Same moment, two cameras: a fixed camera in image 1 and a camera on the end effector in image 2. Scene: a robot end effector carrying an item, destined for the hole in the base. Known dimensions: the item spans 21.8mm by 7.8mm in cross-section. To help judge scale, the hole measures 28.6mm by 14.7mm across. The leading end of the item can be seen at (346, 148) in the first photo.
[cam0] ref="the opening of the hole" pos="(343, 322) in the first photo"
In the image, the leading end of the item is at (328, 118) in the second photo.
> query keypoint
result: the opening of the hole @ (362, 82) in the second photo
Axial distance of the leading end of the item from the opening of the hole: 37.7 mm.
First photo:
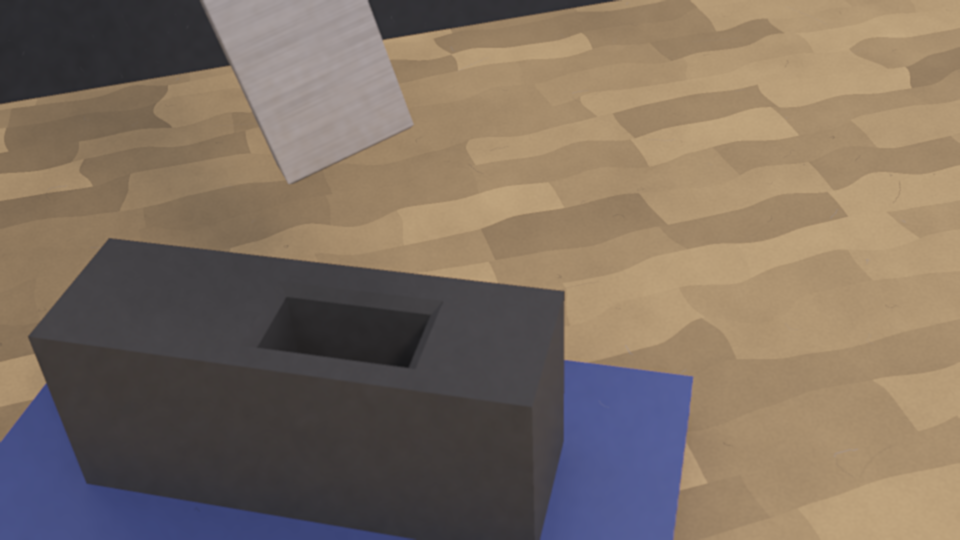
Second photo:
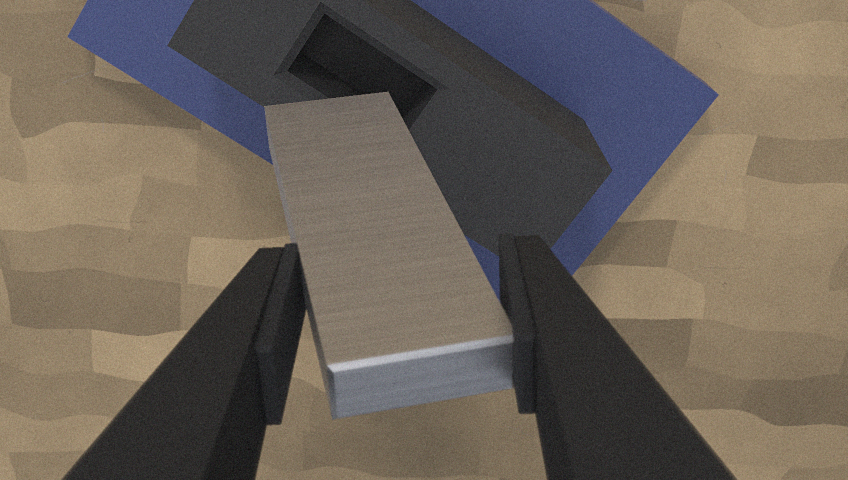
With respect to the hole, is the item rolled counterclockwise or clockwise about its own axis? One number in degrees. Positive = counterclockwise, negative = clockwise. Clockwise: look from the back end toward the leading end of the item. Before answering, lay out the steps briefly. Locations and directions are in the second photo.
Across its leading end, its midline runs from (269, 125) to (385, 111)
Matched to the hole, that would run from (278, 90) to (375, 144)
So it's rolled about 37° counterclockwise
Final answer: +37

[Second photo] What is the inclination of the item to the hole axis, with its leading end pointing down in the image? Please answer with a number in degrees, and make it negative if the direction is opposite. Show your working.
Leading end at (328, 118)
50 mm back along its center line: (381, 261)
If it were straight, that would be at (299, 223)
The difference has a component of 43.3 px down in the image
At about 6.93 px/mm, that's 43.3 / 6.93 = 6.2 mm
Its back end leans asin(6.2 / 50) = 7° that way, so its leading end points up in the image
Final answer: -7

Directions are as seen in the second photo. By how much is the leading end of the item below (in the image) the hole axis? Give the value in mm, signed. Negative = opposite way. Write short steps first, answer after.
Leading end at (328, 118), hole at (362, 82)
Gap along the axis ≈ 37.7 mm
Pushed straight in, it lands at (341, 68)
Its miss has a component of 14.2 px up in the image
Scale that way ≈ 4.67 px/mm
Offset = 14.2 / 4.67 = 3.0 mm
Final answer: -3.0

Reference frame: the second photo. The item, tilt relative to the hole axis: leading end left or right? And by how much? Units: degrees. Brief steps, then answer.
Leading end at (328, 118)
50 mm back along its center line: (381, 261)
If it were straight, that would be at (299, 223)
The difference has a component of 79.7 px right
At about 7.53 px/mm, that's 79.7 / 7.53 = 10.6 mm
Its back end leans asin(10.6 / 50) = 12° that way, so its leading end points left
Final answer: Left, 12°

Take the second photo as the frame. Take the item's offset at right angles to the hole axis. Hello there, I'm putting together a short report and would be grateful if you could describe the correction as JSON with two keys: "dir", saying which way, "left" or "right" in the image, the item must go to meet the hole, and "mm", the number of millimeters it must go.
{"dir": "right", "mm": 4.3}

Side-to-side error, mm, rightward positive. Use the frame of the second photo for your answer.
-4.3 mm

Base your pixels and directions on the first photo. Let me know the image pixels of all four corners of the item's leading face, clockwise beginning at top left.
(283, 168), (397, 114), (410, 128), (292, 184)

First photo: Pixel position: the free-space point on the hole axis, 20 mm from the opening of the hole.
(329, 234)

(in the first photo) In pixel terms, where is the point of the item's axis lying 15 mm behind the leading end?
(311, 65)

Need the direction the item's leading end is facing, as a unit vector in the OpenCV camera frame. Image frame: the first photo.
[0.29, 0.77, 0.56]

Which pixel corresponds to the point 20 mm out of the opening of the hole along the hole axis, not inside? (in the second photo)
(357, 107)

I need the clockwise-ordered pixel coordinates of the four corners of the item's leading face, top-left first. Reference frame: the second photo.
(267, 107), (384, 94), (386, 128), (271, 142)

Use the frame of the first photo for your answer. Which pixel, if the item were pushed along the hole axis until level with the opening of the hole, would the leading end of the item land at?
(371, 326)
